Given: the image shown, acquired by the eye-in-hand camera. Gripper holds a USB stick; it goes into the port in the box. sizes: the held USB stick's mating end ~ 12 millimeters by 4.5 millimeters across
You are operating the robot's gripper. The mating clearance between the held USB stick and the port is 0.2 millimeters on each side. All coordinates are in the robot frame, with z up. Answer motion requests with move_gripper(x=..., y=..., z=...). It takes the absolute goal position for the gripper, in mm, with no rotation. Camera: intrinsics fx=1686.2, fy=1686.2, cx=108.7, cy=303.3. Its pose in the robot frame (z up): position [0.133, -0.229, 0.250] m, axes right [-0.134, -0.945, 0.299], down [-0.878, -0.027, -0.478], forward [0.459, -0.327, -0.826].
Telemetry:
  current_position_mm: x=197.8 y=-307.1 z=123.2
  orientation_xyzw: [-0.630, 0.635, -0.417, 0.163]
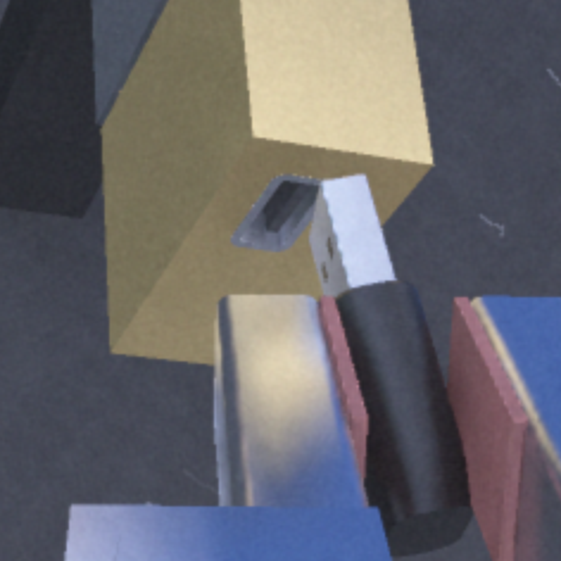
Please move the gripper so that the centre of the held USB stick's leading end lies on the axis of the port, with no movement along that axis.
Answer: move_gripper(x=197.8, y=-307.0, z=111.0)
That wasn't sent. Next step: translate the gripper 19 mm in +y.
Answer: move_gripper(x=197.8, y=-288.1, z=123.2)
